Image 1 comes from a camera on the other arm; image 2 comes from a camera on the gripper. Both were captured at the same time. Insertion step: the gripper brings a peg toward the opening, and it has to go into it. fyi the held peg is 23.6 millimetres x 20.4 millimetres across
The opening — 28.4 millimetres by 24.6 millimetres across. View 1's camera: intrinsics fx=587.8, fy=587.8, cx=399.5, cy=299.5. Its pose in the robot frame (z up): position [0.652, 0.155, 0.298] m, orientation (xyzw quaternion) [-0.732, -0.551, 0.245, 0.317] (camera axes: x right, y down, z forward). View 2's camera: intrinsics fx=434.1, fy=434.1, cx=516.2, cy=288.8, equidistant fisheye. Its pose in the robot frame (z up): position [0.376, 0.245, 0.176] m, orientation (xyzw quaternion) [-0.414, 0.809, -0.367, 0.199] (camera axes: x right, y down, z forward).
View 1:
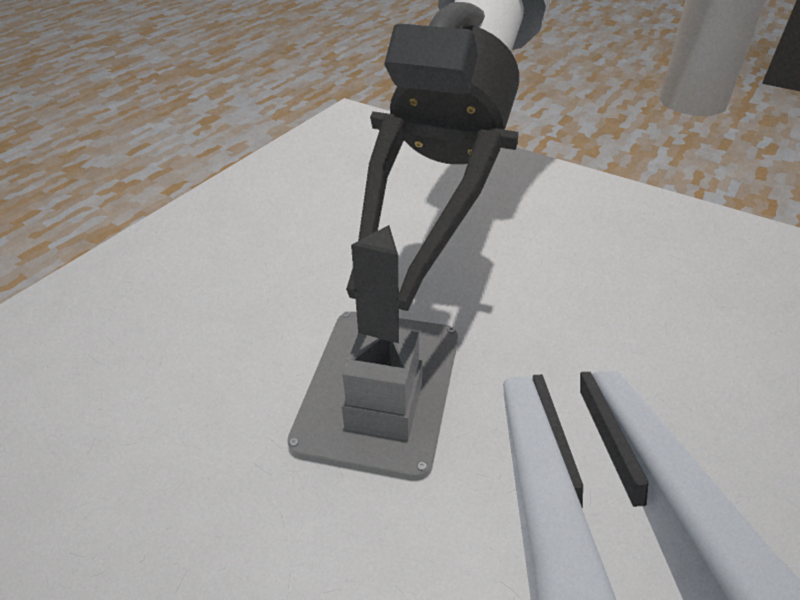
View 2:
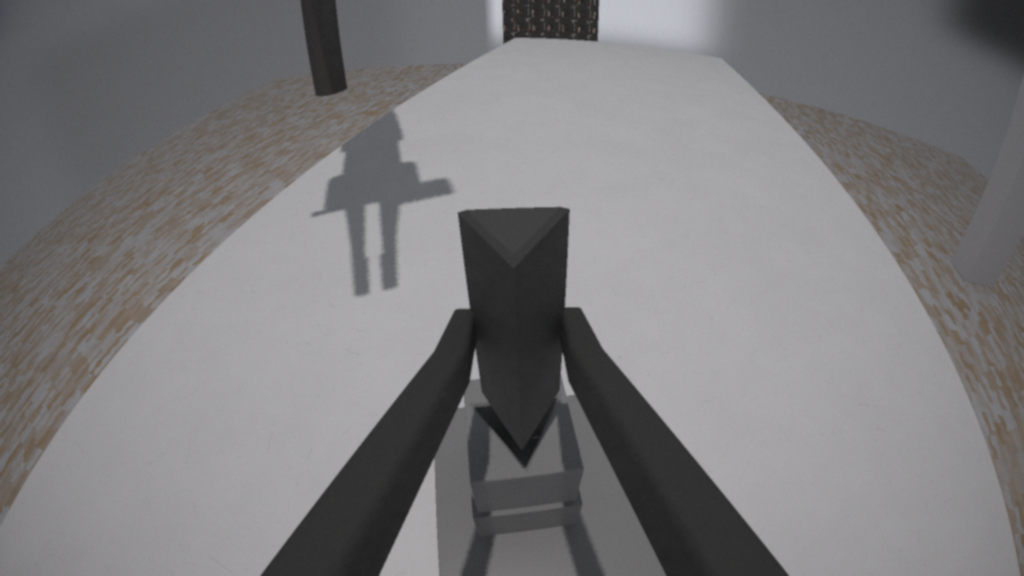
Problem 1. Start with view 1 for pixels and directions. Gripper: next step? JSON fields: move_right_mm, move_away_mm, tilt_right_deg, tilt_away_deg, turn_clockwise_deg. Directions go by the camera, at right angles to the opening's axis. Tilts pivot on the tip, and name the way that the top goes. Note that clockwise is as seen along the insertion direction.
{"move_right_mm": -0.9, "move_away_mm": -4.3, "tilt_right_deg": 0, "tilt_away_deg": 1, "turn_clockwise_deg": -7}
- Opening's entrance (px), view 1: (382, 352)
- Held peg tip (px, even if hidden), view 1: (382, 331)
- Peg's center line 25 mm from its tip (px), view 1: (381, 298)
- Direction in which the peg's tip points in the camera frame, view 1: [0.01, 0.72, 0.70]
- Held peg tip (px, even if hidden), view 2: (521, 412)
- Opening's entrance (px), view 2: (519, 421)
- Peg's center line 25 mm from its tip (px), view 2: (518, 355)
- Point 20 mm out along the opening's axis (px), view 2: (518, 385)
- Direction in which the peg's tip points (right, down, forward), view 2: [0.03, 0.77, 0.63]
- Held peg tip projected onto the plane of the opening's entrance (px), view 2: (521, 433)
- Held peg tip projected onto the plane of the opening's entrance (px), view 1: (383, 346)
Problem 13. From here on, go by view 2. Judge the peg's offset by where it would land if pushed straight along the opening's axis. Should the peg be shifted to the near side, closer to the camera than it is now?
No
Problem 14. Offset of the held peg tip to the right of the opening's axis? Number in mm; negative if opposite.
0.7
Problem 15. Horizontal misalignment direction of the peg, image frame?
right
